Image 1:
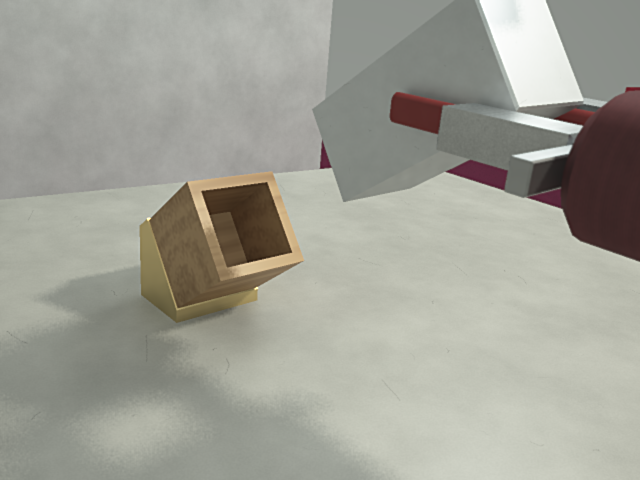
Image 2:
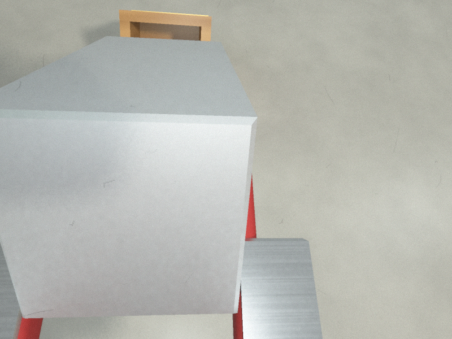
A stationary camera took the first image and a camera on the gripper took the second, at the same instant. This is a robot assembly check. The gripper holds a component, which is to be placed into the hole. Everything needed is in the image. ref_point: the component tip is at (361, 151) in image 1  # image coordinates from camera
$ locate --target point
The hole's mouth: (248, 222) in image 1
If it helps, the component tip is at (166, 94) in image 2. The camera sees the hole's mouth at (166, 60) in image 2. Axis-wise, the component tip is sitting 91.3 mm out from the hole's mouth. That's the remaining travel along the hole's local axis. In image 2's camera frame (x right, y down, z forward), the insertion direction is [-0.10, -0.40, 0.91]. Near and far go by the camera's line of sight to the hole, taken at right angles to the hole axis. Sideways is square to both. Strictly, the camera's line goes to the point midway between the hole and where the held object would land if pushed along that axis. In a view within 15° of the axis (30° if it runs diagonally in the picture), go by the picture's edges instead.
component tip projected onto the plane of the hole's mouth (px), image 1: (257, 225)
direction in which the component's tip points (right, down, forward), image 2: [-0.08, -0.46, 0.89]
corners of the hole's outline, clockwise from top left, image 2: (129, 21), (201, 26), (198, 96), (132, 93)
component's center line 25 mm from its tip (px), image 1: (400, 127)
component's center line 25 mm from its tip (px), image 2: (160, 114)
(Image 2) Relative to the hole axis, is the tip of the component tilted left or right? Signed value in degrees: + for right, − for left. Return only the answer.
1
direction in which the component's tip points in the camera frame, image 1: [-0.57, 0.27, 0.77]
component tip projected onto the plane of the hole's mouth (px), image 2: (174, 65)
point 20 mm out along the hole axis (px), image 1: (266, 208)
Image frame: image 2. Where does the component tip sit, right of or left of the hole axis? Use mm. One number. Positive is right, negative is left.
5
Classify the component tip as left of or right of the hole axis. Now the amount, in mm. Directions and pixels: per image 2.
5 mm right
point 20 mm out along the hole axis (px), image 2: (164, 64)
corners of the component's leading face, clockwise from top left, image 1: (313, 112), (378, 107), (406, 187), (342, 200)
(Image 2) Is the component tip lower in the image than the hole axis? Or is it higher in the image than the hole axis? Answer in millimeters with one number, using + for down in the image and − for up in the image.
3
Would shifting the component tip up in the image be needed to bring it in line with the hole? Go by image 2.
yes
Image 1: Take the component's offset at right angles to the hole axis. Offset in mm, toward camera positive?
-4 mm
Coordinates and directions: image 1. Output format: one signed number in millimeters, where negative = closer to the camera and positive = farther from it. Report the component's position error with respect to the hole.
4
